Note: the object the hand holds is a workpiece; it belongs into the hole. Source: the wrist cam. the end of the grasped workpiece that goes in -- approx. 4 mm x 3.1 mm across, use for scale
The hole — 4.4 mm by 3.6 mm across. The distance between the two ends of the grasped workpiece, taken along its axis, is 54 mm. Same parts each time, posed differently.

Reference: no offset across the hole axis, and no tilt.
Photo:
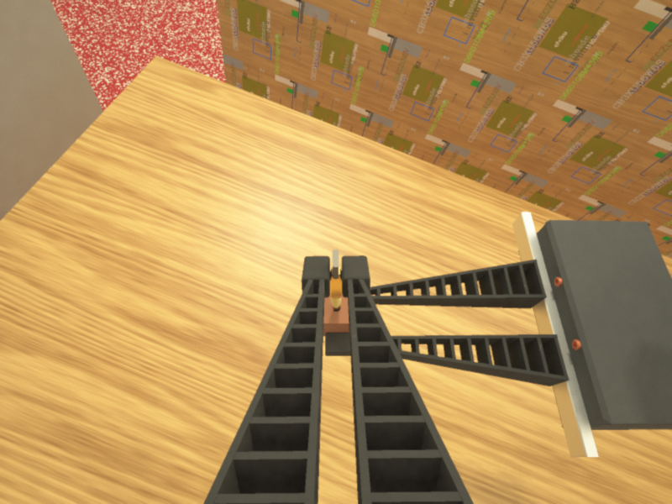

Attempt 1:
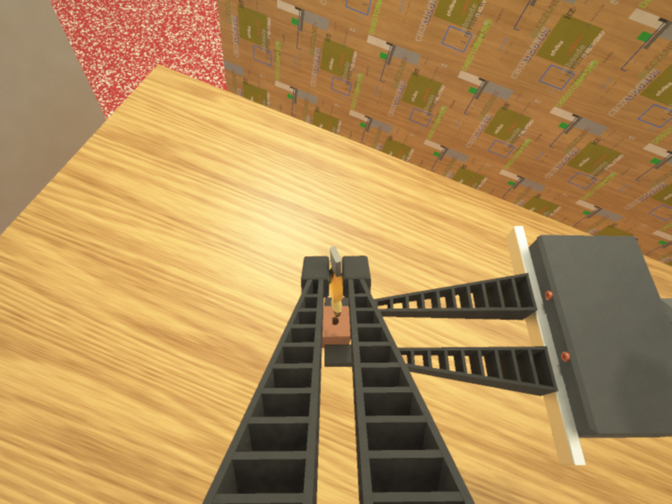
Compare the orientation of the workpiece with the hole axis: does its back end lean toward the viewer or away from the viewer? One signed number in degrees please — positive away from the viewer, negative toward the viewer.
5

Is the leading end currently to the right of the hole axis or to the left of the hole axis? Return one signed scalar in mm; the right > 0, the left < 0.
1.1
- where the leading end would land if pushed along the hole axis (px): [336, 321]

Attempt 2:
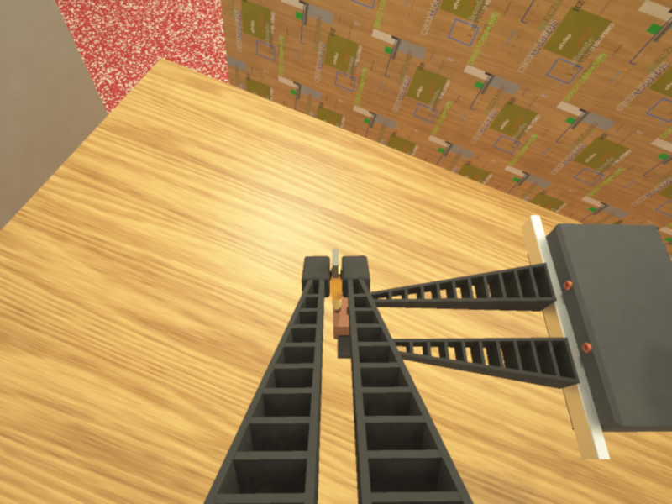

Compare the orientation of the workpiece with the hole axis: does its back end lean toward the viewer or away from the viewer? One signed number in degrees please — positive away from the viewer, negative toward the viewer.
2

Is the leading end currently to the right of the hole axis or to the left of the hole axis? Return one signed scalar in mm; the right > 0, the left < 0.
-6.1
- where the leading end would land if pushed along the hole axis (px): [336, 311]

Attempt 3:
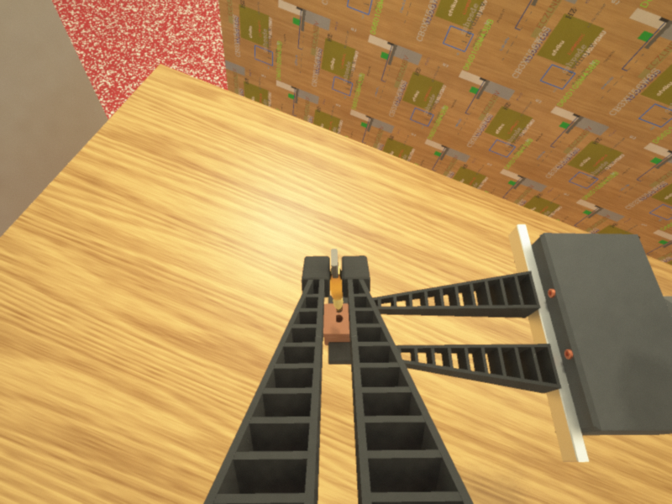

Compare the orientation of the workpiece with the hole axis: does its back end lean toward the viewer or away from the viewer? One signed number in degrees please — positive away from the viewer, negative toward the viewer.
1

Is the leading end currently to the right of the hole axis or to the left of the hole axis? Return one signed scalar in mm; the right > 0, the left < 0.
0.0
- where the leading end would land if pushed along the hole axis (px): [338, 316]

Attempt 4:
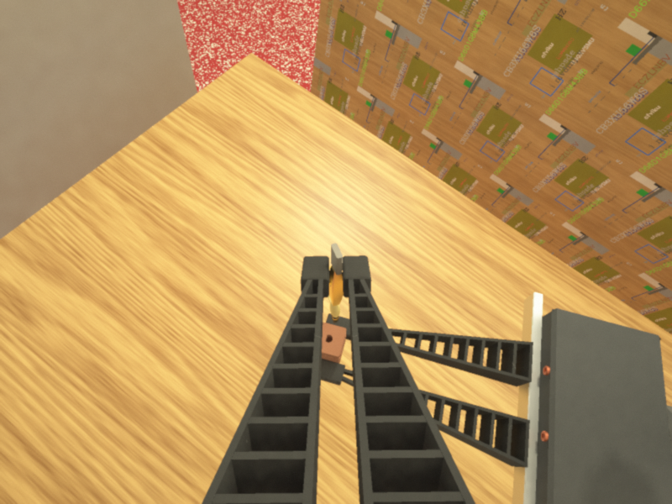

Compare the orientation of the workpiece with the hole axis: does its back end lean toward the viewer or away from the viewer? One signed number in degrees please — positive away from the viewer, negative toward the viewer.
10

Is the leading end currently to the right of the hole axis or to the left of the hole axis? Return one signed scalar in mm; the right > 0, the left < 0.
3.5
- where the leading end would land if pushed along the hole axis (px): [334, 336]

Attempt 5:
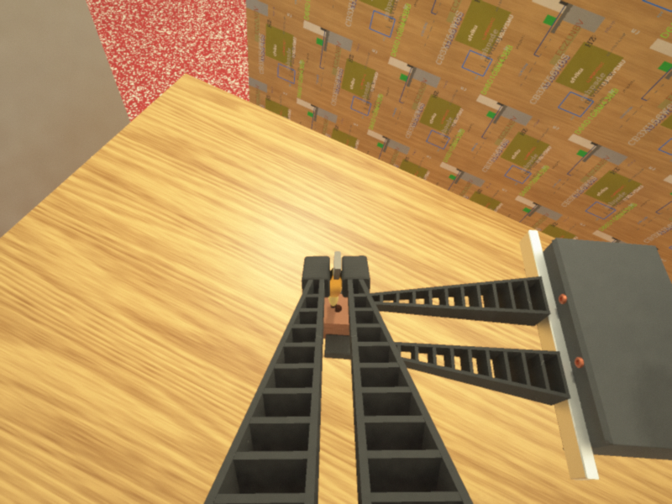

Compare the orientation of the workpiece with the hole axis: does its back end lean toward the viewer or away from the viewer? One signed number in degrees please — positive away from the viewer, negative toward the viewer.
-6

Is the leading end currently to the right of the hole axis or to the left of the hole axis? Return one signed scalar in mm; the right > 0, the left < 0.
-2.5
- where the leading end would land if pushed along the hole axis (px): [332, 306]

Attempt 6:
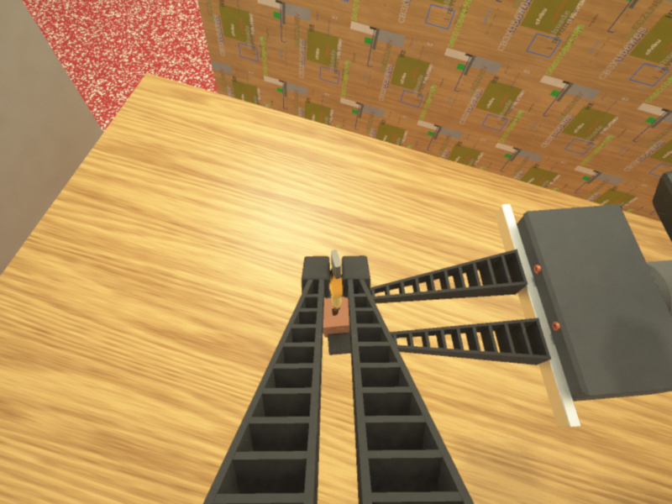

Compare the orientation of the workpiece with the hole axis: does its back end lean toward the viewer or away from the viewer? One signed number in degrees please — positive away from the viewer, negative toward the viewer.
1

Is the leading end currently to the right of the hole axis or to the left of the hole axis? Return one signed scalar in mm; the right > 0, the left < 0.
1.5
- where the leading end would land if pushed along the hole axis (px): [338, 319]

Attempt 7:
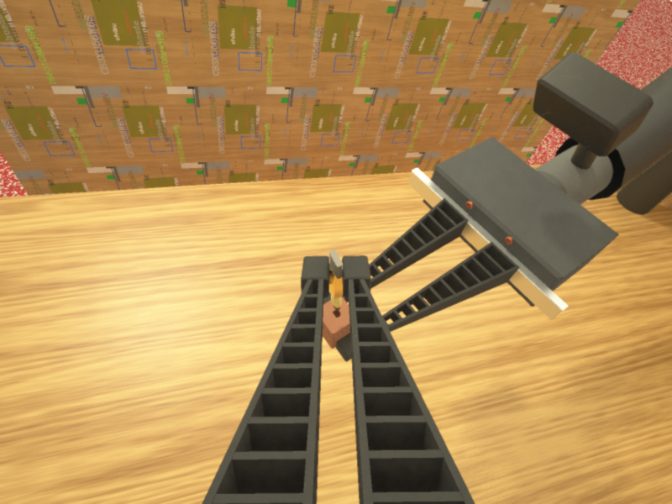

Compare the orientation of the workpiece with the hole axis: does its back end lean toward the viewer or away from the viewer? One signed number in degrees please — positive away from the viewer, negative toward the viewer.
-5

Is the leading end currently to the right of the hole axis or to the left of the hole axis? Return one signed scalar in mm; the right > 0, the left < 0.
-0.3
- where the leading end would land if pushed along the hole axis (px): [335, 316]
